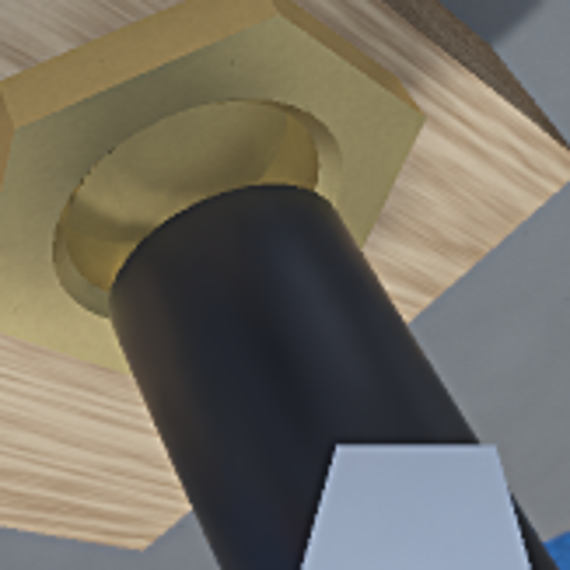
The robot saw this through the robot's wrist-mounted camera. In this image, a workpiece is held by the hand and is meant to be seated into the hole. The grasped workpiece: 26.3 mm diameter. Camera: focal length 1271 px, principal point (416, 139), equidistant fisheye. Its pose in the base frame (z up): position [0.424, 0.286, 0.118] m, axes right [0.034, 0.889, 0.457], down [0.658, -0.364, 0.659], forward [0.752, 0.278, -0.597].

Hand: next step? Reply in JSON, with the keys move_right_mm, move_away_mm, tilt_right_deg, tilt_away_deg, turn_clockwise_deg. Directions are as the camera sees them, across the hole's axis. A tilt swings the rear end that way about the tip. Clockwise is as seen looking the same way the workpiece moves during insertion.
{"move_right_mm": 0.2, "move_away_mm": -1.0, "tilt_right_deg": 0, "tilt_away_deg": 0, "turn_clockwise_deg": 0}

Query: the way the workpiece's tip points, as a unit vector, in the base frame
[0.00, 0.00, -1.00]

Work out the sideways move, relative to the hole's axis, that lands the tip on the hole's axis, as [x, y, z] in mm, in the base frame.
[-1.0, 0.1, 0.0]

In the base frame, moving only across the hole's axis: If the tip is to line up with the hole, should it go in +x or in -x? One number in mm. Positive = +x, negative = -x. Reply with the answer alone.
-1.0

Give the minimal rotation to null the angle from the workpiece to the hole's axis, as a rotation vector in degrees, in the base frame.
[0, 0, 0]
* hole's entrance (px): (202, 219)
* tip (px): (228, 276)
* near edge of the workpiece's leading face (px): (192, 205)
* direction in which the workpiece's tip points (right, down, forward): [-0.46, -0.66, 0.60]
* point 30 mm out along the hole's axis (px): (319, 444)
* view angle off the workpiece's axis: 54 degrees
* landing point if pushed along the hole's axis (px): (202, 225)
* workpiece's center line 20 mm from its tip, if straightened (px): (308, 429)
